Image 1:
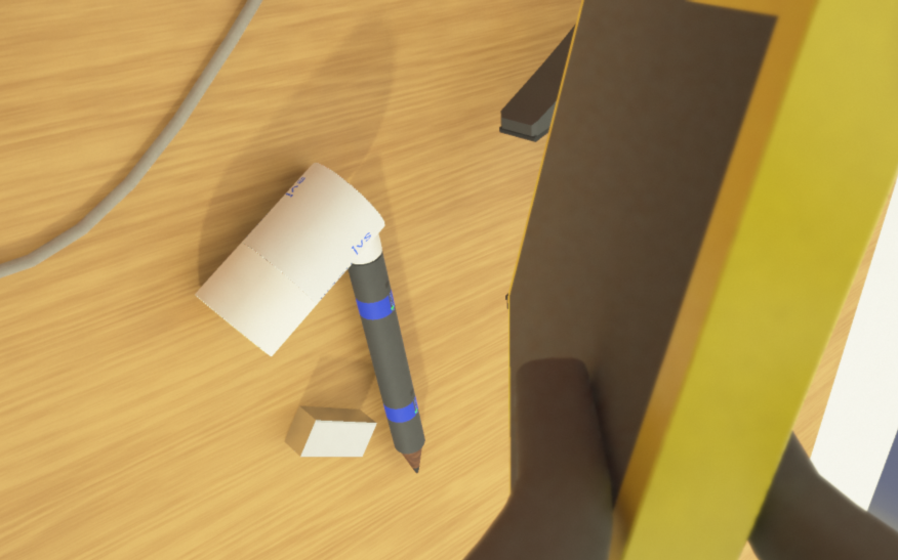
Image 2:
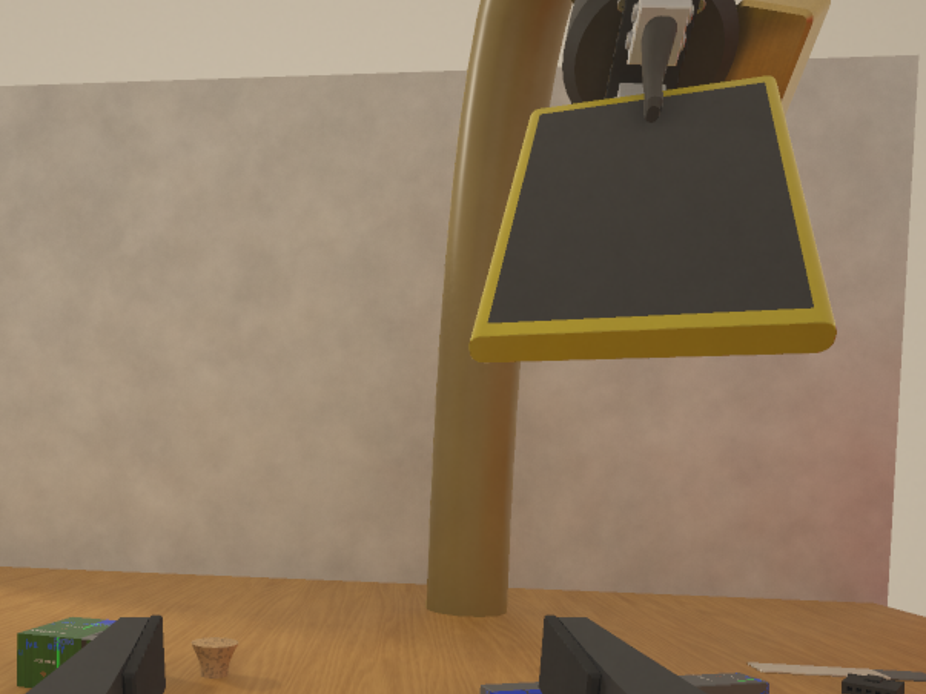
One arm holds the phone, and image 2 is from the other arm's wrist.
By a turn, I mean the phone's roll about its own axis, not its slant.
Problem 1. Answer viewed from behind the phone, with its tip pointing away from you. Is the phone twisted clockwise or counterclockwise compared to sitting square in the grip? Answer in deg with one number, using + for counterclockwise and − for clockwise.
-12
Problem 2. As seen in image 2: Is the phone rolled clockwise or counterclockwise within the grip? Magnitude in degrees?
12° counterclockwise
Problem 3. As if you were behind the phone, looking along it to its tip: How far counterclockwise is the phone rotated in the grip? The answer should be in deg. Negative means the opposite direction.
-12
